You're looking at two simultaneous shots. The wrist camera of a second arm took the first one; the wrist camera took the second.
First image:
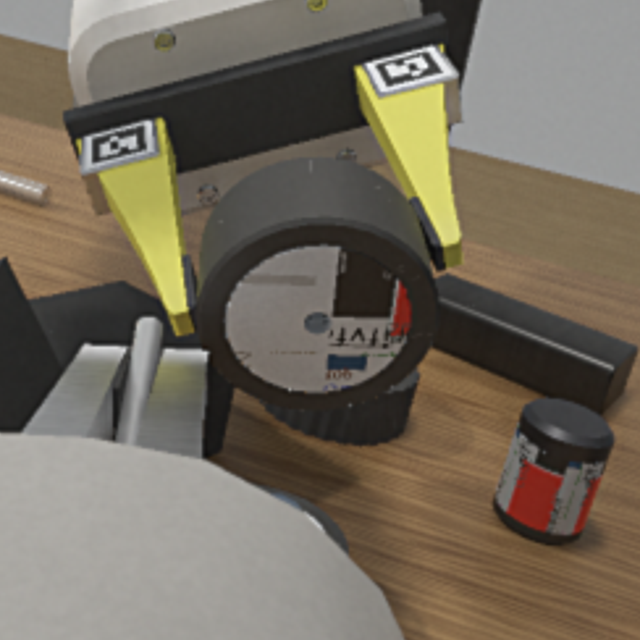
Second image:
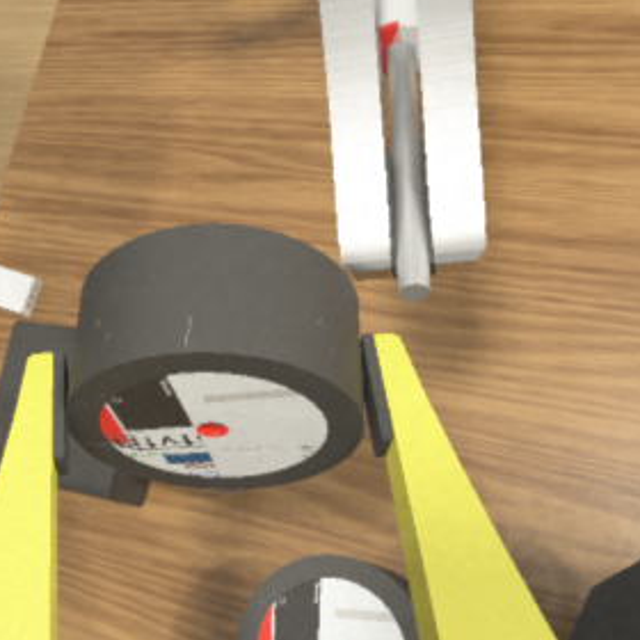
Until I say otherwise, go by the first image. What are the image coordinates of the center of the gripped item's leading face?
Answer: (317, 323)

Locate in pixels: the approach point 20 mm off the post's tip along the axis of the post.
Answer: (161, 260)

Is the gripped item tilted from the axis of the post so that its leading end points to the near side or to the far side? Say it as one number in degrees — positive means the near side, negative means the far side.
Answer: -1

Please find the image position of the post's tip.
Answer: (149, 327)

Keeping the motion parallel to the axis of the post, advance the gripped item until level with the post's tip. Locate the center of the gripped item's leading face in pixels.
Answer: (317, 326)

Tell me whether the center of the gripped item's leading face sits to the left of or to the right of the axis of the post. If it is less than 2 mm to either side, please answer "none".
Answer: Right

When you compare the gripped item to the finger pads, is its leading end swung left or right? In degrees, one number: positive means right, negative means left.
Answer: -7

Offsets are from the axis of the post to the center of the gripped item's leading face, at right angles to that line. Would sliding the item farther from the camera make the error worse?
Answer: No

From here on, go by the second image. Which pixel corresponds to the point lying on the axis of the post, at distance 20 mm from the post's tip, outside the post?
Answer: (421, 425)

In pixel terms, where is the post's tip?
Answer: (414, 292)

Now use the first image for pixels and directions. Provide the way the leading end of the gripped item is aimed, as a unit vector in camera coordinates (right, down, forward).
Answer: [-0.02, 0.56, -0.83]

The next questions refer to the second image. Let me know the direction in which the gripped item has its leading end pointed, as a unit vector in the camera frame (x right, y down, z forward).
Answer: [0.08, -0.86, 0.51]

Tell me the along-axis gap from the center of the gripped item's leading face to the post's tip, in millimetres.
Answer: 1 mm

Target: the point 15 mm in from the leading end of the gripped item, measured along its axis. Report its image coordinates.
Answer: (213, 399)

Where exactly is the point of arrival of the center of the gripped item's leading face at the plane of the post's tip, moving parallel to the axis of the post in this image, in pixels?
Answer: (218, 302)

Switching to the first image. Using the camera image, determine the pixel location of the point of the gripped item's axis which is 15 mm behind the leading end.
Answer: (312, 269)

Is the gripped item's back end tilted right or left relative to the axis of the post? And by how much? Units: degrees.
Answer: Left, 1°

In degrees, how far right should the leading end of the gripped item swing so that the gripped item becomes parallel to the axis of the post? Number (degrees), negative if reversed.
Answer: -1

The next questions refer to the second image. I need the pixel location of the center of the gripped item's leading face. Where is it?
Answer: (217, 307)

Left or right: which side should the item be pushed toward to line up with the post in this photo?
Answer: right

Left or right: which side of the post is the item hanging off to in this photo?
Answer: left

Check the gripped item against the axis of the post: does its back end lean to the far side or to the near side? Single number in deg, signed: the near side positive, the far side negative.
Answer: 1
